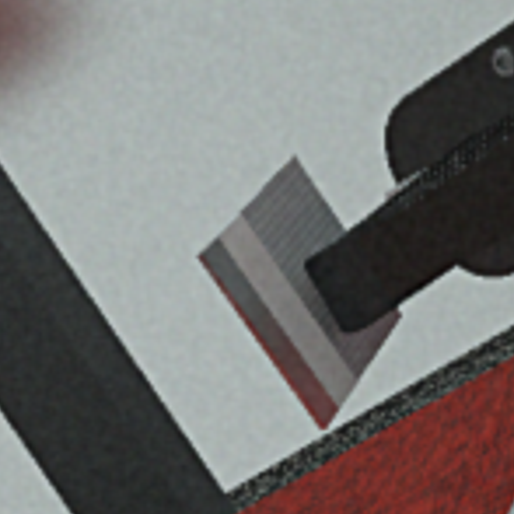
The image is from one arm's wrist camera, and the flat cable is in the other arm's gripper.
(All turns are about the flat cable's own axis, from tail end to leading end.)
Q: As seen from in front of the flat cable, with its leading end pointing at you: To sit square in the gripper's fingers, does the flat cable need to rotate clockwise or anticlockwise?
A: anticlockwise
